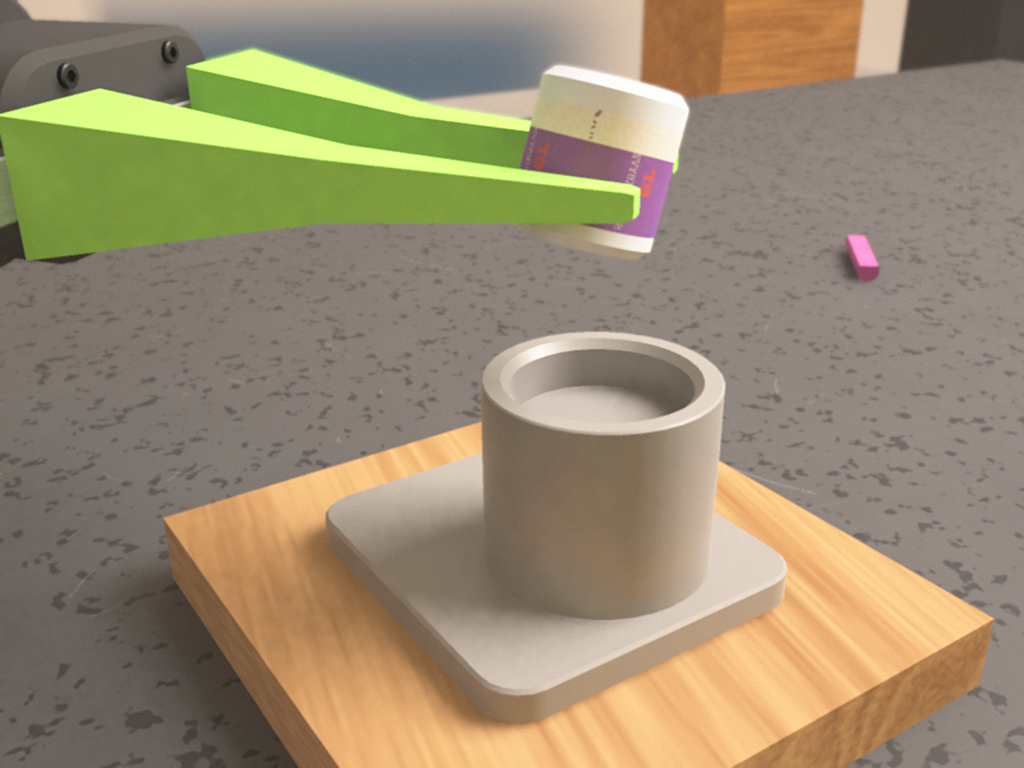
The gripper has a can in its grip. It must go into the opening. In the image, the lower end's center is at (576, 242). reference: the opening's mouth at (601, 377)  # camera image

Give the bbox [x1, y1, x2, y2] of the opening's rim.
[509, 341, 695, 418]
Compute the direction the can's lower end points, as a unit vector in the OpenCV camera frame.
[-0.24, 0.94, 0.23]
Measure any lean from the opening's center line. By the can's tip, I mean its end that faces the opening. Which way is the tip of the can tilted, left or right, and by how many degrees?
Left, 13.5 degrees
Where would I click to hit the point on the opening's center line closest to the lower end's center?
(605, 241)
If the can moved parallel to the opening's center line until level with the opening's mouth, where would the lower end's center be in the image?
(574, 378)
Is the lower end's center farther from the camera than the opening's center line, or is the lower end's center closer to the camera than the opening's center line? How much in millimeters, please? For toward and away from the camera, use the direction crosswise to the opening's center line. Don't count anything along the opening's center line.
closer, 1.1 mm
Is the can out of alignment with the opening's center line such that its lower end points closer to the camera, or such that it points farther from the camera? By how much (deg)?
closer, 12.4°
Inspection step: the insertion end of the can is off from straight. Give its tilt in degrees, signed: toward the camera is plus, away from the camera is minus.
12.4°
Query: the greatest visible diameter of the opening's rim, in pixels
186 px
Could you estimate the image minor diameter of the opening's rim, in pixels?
77 px
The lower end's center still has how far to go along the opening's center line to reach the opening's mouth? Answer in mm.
28.9 mm
